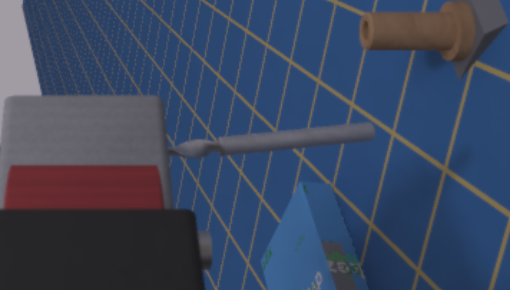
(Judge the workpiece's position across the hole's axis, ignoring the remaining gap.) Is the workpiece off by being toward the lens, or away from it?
Toward the lens, 17 mm.
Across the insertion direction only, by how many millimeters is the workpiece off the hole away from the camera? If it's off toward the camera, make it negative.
-17 mm
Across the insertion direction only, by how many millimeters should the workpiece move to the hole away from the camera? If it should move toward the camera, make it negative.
+17 mm
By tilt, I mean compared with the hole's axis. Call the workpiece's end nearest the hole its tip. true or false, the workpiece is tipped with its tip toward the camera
false
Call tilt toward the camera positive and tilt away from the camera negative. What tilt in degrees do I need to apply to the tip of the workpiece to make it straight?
+6.6°
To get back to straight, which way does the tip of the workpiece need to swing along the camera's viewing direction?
Toward the camera
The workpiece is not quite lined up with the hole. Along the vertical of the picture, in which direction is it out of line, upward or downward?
Downward
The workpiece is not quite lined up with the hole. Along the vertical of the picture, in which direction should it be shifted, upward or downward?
Upward
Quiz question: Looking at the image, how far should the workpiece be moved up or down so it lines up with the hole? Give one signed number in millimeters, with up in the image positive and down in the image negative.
+18 mm
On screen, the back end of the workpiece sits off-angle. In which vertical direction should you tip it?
Up
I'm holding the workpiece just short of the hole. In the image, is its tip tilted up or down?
Up
